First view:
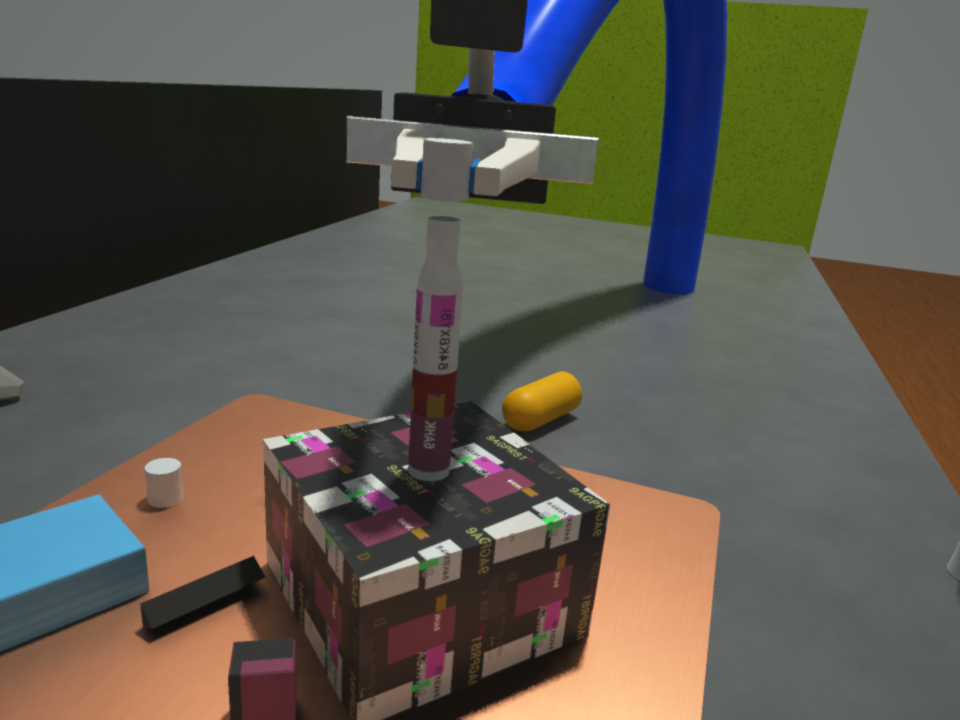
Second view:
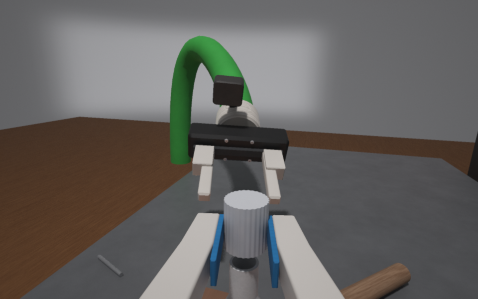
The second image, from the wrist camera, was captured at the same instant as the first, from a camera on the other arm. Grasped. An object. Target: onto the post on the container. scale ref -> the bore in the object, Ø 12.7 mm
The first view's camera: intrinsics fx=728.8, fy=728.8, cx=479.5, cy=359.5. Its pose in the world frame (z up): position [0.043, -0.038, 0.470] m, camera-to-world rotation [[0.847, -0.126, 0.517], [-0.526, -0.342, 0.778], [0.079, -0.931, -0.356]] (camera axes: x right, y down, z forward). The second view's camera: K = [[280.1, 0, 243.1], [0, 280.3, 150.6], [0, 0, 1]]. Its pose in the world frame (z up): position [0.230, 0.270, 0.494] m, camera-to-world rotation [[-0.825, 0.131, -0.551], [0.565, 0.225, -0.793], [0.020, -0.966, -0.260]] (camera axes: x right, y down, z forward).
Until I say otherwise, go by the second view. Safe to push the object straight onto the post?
Yes. It's lined up and straight, so slide it straight on.
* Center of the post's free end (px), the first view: (444, 218)
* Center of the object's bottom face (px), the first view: (444, 197)
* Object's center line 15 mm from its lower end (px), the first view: (447, 154)
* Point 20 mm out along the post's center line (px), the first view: (447, 161)
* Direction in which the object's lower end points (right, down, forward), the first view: [-0.08, 0.93, 0.35]
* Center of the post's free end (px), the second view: (244, 261)
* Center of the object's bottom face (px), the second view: (245, 244)
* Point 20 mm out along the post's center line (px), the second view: (245, 216)
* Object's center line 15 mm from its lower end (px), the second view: (246, 210)
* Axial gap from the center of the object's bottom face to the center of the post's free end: 7.5 mm
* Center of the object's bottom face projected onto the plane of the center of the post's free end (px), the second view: (244, 261)
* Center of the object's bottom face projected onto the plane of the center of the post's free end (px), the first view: (443, 218)
